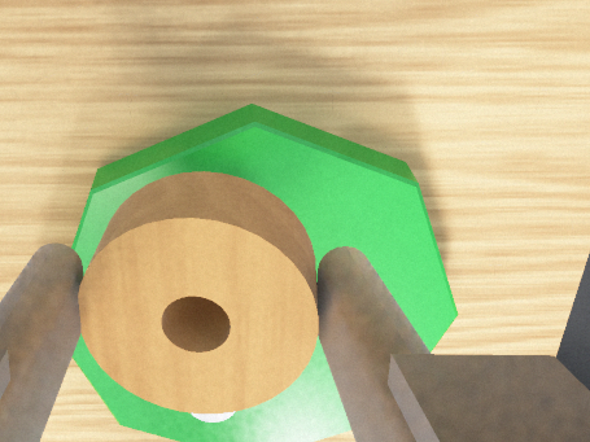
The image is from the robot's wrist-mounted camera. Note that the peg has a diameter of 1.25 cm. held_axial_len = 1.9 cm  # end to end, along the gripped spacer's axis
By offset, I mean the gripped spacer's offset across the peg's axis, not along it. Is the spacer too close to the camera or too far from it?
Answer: Too close

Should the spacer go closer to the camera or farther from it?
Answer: Farther

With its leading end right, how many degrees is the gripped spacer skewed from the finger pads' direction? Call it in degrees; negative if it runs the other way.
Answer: +6.3

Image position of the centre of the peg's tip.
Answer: (212, 404)

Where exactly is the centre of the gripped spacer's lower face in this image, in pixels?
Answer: (206, 270)

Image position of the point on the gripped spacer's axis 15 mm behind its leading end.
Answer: (198, 311)

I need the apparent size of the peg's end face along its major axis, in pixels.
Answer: 50 px

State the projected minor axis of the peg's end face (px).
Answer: 36 px

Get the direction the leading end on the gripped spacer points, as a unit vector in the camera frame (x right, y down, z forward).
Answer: [0.12, -0.54, 0.84]

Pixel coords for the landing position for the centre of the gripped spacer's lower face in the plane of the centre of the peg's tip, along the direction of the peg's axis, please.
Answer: (206, 258)

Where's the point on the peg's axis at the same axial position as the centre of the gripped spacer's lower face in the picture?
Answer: (212, 417)
